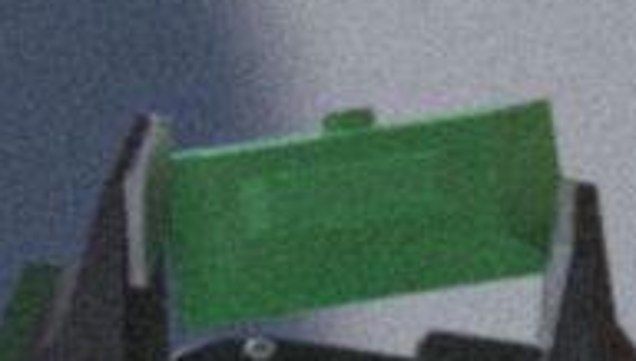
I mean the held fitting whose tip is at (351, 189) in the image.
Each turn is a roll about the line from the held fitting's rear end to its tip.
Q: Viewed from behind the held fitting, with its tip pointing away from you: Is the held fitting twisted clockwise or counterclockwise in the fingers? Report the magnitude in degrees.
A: 18° clockwise
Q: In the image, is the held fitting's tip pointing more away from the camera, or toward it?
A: Toward
